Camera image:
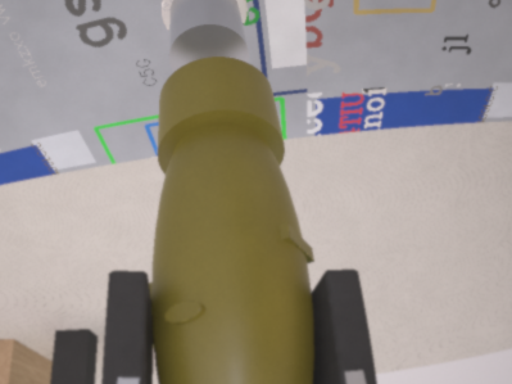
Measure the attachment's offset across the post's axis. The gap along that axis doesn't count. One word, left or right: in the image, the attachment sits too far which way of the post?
right
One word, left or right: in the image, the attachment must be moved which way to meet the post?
left
